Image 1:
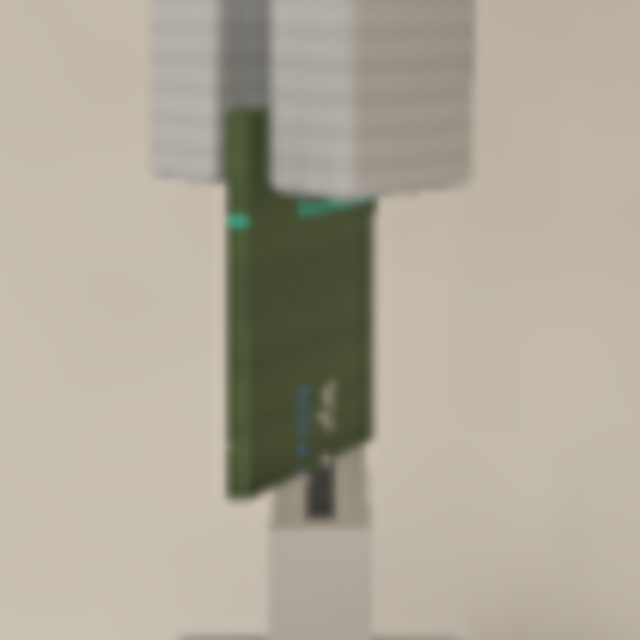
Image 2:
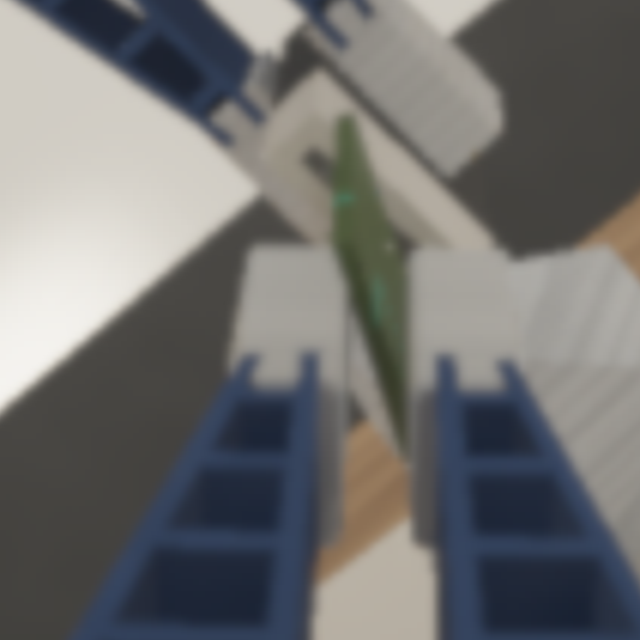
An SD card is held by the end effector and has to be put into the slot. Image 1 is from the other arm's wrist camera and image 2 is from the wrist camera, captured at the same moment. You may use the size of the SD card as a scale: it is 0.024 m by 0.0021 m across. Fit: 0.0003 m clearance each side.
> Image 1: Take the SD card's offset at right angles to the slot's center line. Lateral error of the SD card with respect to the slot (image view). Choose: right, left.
Left
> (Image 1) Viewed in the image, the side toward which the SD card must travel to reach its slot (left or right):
Right
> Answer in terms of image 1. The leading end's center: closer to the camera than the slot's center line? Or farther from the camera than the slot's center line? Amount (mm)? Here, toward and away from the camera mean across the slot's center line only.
Closer, 2.5 mm
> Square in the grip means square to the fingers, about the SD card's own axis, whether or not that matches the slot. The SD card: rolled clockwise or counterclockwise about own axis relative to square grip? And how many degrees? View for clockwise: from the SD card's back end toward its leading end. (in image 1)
Counterclockwise, 17.3°
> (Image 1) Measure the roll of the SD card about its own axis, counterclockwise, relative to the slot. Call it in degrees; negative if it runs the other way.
-27.1
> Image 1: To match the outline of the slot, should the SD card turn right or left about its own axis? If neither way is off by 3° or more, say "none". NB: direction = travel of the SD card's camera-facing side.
Right
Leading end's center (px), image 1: [305, 468]
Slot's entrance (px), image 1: [321, 479]
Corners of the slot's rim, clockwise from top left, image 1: [307, 444], [335, 445], [337, 519], [304, 518]
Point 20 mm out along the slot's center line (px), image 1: [323, 257]
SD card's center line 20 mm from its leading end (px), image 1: [306, 242]
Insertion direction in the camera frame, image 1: [-0.01, 0.99, 0.13]
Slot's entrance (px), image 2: [382, 225]
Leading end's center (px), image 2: [376, 209]
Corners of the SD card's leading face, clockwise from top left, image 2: [336, 115], [354, 110], [415, 300], [397, 305]
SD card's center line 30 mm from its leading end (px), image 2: [378, 342]
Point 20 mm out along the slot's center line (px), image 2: [383, 311]
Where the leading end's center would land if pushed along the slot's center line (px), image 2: [376, 203]
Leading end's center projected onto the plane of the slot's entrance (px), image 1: [305, 486]
